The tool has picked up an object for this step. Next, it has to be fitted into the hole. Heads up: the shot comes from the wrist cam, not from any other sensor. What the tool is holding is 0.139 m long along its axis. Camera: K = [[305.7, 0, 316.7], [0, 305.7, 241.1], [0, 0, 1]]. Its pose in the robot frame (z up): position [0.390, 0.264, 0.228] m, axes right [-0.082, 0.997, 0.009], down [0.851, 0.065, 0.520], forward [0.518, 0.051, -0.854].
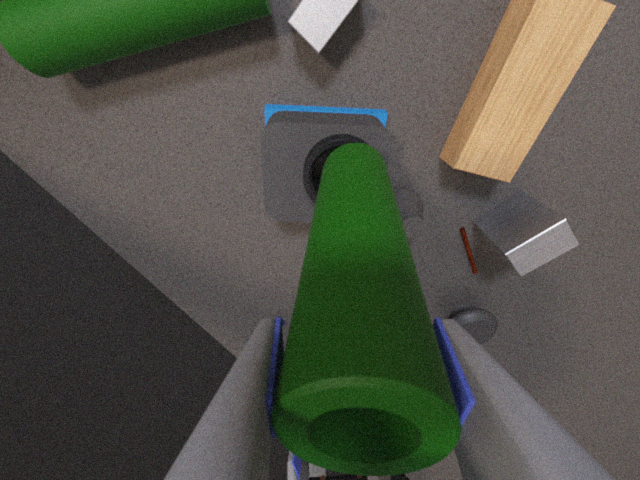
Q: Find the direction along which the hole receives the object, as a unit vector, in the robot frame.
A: [-0.07, 0.00, -1.00]
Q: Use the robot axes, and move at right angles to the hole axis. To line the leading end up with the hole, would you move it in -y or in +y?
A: -y
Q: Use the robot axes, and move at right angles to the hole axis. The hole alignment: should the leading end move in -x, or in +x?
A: +x
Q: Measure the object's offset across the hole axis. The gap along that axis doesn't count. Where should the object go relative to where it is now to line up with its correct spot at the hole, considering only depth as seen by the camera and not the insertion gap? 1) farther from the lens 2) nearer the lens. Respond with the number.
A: 1
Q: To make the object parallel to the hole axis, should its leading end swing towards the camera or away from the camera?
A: Towards
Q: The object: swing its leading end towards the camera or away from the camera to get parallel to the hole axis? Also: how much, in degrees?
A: 3 degrees towards
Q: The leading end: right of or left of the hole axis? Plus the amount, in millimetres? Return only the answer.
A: 7.8 mm right
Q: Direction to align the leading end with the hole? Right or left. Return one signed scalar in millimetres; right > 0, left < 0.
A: -7.8
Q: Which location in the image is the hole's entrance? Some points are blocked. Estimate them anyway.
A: (341, 178)
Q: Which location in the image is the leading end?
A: (354, 175)
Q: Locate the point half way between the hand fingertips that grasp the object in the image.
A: (355, 335)
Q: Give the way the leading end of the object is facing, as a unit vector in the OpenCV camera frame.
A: [0.09, -0.55, 0.83]
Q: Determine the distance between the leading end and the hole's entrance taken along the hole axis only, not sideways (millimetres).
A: 11.6
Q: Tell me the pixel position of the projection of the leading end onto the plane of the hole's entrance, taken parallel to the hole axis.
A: (352, 167)
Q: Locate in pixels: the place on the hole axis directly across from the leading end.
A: (343, 186)
